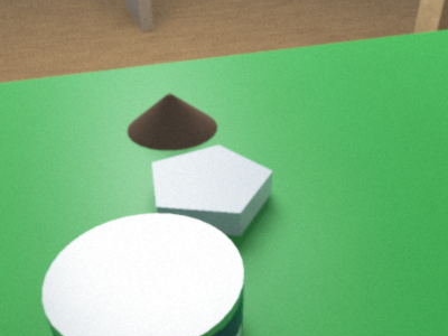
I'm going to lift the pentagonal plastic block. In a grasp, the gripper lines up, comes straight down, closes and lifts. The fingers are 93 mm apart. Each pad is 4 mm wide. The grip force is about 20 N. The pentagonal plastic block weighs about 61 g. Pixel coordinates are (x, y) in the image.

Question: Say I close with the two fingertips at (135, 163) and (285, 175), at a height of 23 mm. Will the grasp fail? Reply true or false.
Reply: true
